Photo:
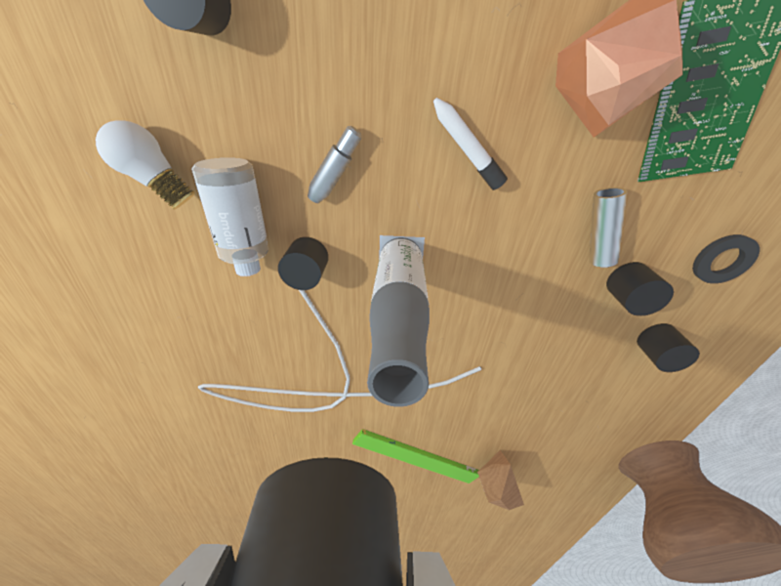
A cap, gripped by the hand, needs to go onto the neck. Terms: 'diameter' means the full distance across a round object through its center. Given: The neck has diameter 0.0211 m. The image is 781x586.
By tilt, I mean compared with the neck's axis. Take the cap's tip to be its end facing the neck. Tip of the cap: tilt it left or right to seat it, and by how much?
Right by 6°
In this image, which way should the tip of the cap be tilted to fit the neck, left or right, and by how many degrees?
Right, 6 degrees
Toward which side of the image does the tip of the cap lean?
Left
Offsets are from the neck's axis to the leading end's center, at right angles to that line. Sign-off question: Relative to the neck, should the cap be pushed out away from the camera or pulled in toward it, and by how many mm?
Out away from the camera, 10 mm
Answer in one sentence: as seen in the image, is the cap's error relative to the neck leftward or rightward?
Its error is leftward.
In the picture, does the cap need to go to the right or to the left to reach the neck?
It needs to go to the right.
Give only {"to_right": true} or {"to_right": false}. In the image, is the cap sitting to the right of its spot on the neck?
{"to_right": false}
